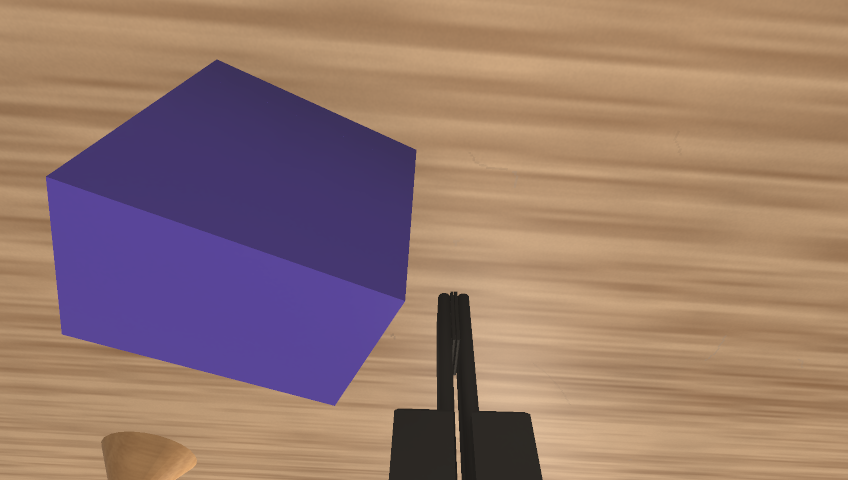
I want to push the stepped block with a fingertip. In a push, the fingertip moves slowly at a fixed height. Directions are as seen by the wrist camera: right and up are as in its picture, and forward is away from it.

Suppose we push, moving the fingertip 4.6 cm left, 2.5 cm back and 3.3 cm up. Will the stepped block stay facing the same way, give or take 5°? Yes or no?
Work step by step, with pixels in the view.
The push goes from (452, 309) to (293, 207).
In the view, it goes mostly left.
The center of mass is at (271, 236). Projected to the push's height, it's at (287, 204).
The push's line passes through the center of mass.
Pushing left, through the center of mass, slides it with almost no turn.
Answer: Yes

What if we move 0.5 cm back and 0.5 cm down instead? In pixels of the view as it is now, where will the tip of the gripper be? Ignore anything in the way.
(453, 326)

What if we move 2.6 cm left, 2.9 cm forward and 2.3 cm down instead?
(384, 353)
